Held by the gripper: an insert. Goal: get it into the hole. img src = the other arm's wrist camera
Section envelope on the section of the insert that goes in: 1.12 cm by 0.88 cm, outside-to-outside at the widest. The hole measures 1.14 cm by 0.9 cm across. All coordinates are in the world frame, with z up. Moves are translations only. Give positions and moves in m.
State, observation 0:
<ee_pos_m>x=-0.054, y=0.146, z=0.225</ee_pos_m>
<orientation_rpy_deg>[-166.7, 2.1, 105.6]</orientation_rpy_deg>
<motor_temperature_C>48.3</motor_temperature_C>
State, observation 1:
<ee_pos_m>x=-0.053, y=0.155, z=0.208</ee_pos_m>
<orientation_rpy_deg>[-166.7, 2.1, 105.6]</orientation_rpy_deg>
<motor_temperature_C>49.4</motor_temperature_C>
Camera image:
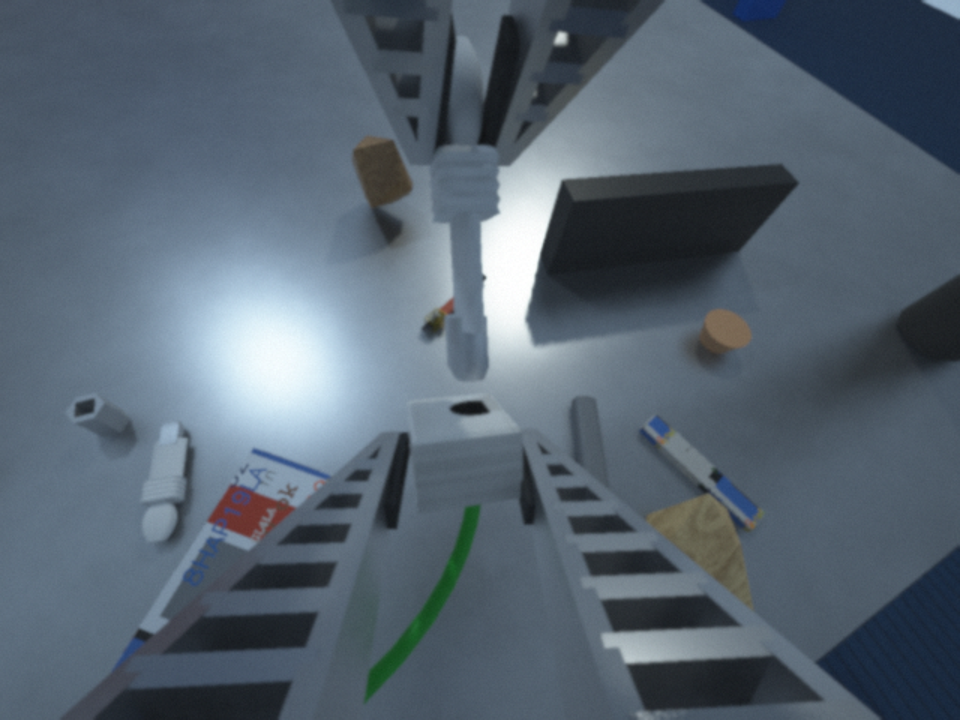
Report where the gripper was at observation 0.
x=-0.054, y=0.146, z=0.225
